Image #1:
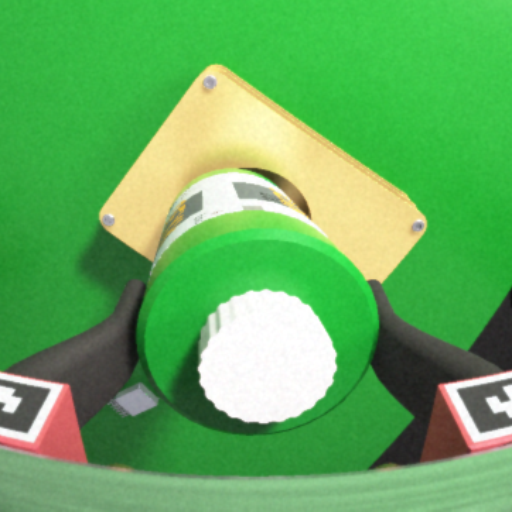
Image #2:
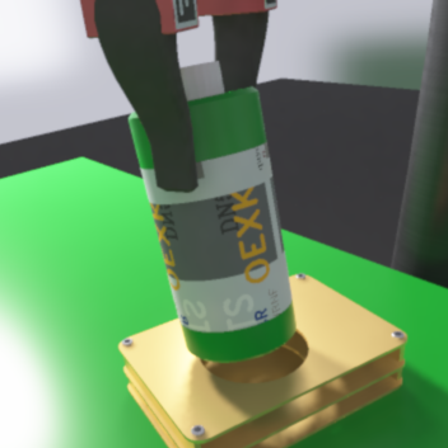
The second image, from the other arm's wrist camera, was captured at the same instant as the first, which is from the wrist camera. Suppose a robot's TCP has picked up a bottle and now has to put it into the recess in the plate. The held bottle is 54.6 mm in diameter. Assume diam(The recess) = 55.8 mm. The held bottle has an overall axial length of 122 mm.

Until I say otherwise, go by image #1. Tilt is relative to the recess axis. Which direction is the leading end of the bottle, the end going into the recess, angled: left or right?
left
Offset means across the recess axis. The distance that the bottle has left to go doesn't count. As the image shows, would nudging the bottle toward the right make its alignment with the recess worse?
No
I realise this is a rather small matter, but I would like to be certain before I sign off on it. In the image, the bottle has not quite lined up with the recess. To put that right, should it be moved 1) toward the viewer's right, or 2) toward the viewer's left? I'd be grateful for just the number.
1
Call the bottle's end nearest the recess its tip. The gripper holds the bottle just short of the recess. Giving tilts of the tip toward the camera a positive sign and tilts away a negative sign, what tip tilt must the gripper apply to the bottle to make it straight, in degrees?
+10°
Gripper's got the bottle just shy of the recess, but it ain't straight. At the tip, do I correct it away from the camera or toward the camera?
Toward
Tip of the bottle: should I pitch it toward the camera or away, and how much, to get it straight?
Toward, 10°
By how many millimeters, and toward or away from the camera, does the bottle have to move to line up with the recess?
2.3 mm away from the camera.
